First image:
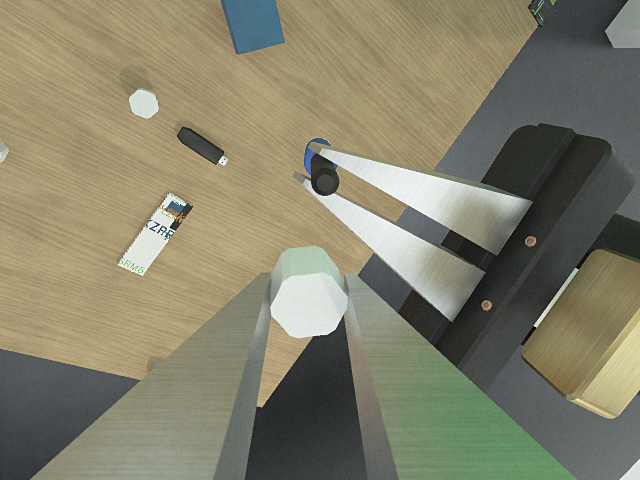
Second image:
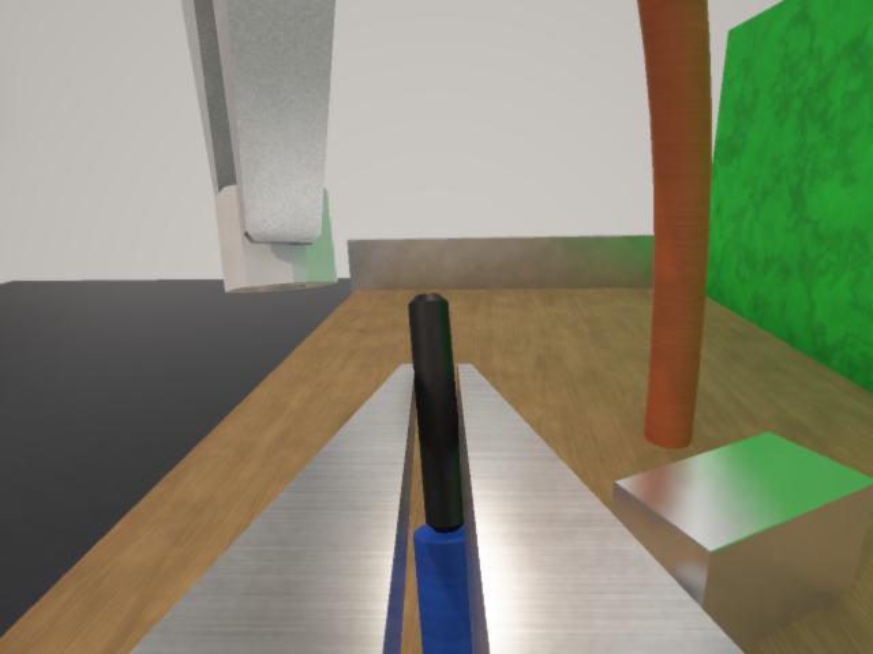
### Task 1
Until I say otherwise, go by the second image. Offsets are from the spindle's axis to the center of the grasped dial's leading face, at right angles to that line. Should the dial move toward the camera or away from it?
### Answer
away

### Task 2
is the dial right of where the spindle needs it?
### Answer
no

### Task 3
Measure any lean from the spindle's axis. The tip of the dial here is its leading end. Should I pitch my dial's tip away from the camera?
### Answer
No.

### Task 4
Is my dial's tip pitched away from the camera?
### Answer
Yes.

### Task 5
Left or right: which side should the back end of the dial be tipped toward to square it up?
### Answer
Right

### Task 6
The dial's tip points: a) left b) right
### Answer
b

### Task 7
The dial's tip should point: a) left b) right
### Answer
a
